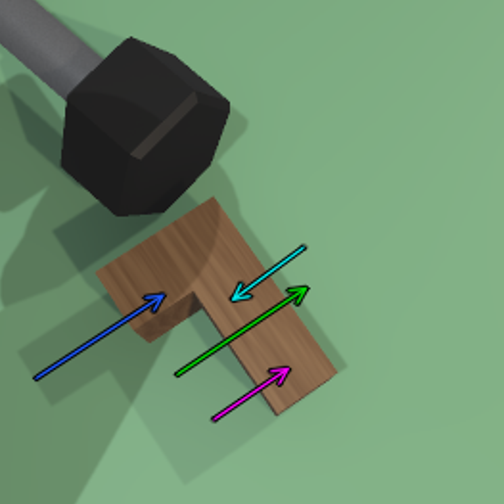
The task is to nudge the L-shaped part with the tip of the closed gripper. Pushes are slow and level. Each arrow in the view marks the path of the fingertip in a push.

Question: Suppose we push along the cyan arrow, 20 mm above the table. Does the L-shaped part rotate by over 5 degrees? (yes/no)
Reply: no

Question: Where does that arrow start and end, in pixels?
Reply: From (303, 247) to (233, 299)
